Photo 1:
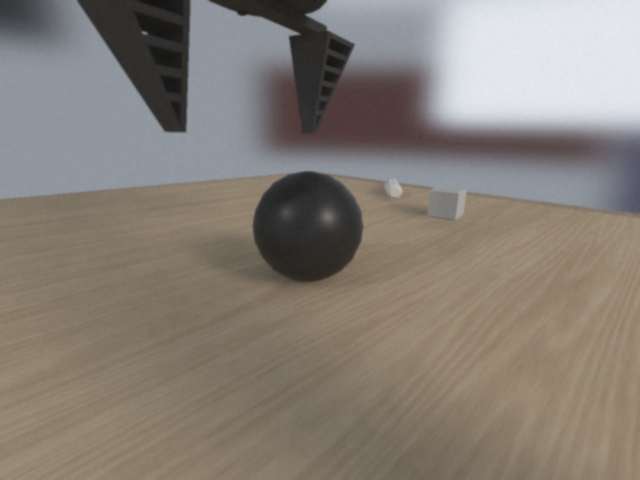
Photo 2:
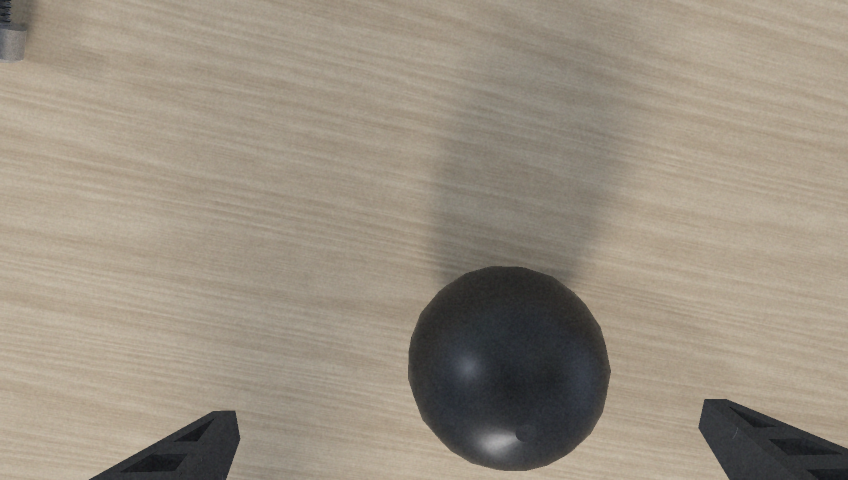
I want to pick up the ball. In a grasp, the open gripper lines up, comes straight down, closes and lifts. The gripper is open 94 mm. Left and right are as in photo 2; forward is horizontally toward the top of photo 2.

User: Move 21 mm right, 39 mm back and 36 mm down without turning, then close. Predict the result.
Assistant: It slips out of the fingers as they lift.
